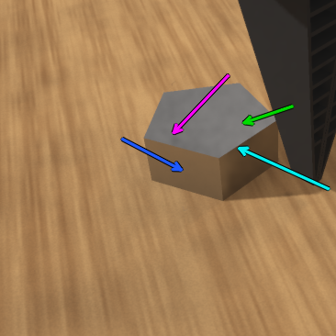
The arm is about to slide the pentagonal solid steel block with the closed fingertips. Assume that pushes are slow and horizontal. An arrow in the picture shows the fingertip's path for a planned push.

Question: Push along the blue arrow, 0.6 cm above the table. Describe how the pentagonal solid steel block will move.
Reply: It slides, and turns counterclockwise by about 35° (seen from above).
